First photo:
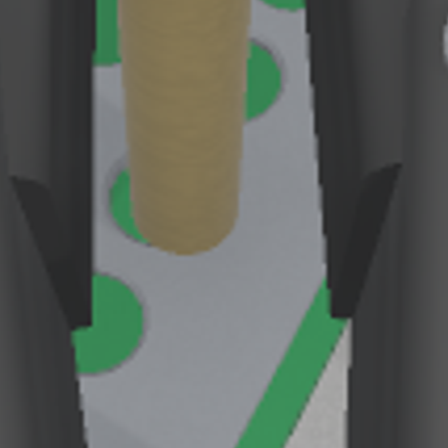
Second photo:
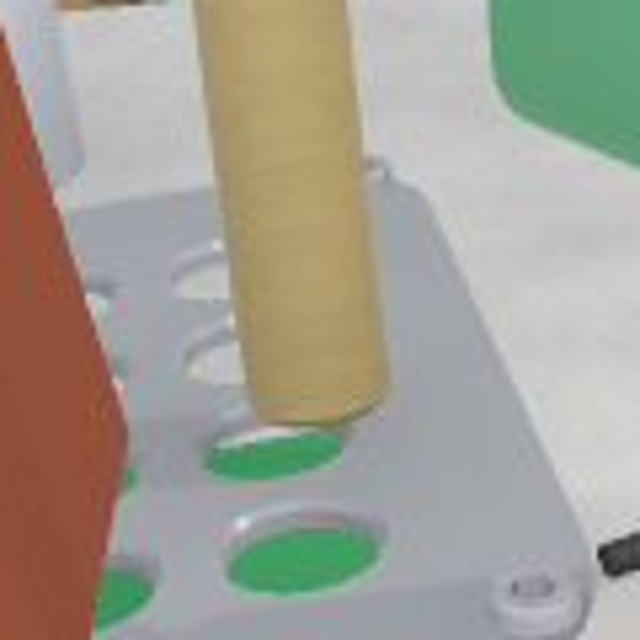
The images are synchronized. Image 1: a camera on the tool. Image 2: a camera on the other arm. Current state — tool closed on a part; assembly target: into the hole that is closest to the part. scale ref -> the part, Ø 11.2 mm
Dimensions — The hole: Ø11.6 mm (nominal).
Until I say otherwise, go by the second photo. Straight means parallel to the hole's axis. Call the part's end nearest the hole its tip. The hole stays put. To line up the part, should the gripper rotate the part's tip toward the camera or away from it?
Rotate the tip 5° away from the camera.

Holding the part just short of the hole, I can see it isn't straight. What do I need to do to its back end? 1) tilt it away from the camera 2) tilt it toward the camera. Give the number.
2

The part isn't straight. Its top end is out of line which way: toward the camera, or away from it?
away

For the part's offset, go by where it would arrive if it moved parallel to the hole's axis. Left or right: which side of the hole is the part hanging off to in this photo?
right

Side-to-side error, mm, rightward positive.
4.1 mm

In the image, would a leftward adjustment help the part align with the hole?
Yes

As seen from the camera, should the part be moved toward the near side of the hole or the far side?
far

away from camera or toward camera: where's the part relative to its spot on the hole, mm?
toward camera, 1.7 mm

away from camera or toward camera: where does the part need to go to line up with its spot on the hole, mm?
away from camera, 1.7 mm
